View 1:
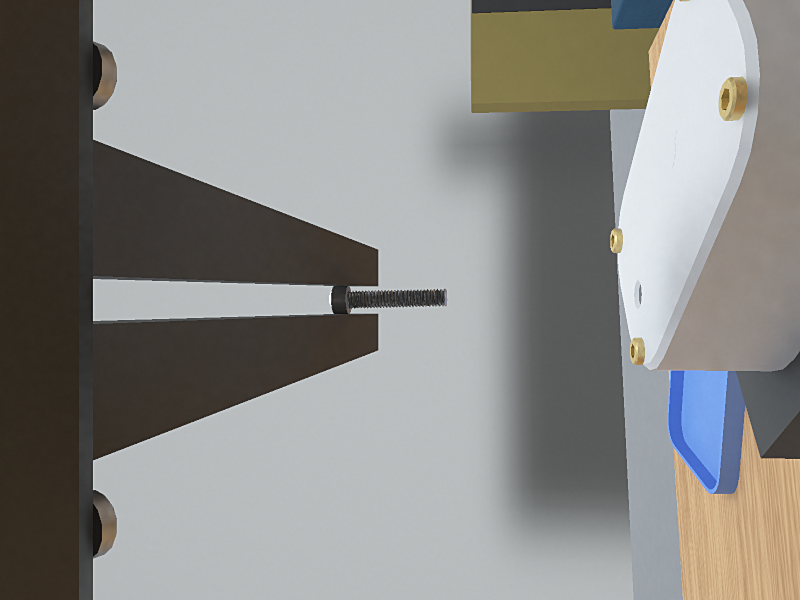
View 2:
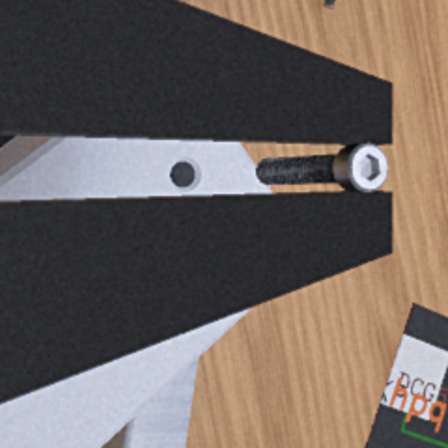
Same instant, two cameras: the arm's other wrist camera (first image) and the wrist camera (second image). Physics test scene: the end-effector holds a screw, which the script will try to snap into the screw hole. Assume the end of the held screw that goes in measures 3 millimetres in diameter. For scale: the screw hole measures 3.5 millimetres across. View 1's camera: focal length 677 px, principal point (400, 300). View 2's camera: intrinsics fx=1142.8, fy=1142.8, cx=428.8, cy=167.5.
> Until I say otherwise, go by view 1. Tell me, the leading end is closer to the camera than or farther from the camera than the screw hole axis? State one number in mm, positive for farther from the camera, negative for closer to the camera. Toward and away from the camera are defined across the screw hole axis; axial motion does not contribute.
-4.0
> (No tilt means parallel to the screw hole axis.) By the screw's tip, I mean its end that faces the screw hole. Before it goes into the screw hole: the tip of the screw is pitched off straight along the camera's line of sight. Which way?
Toward the lens
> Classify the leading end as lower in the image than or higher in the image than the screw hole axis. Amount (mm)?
0.5 mm lower
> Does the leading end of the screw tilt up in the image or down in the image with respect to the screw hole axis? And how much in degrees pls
1° up
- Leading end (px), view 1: (446, 297)
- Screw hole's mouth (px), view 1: (637, 294)
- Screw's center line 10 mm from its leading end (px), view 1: (384, 299)
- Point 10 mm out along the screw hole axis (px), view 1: (574, 294)
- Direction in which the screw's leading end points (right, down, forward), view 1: [0.99, -0.02, -0.15]
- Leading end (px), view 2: (267, 171)
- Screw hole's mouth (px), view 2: (184, 174)
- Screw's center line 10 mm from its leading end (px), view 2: (318, 169)
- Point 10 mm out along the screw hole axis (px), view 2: (217, 174)
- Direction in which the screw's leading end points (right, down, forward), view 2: [-0.63, 0.02, 0.78]
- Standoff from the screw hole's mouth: 30.7 mm
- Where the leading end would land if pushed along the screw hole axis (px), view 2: (155, 170)
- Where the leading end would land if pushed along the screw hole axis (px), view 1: (644, 297)
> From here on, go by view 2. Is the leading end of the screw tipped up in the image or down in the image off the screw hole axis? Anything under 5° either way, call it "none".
none
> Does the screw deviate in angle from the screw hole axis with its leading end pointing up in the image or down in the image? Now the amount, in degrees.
1° down
